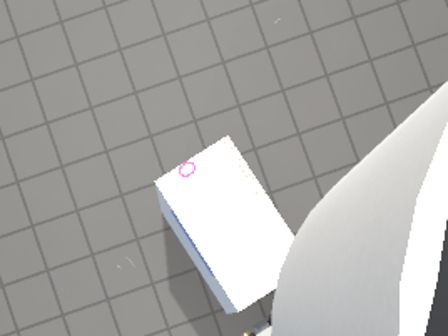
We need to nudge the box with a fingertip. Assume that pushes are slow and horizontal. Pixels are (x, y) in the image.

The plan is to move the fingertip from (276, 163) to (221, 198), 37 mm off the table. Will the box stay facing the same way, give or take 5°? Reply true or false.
false
